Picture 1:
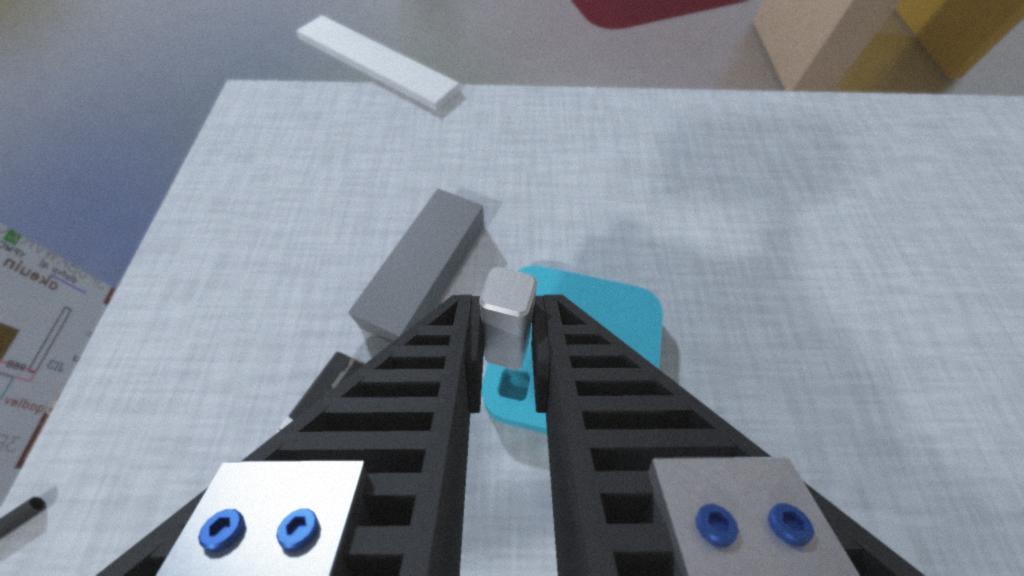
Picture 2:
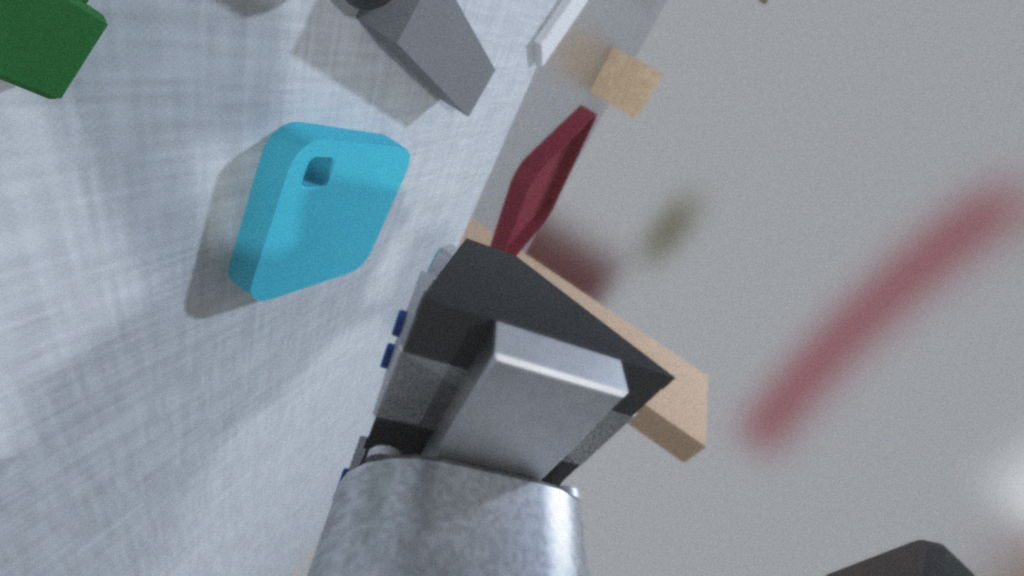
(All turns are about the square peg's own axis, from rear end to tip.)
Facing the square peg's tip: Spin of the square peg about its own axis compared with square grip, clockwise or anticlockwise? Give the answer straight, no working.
Anticlockwise
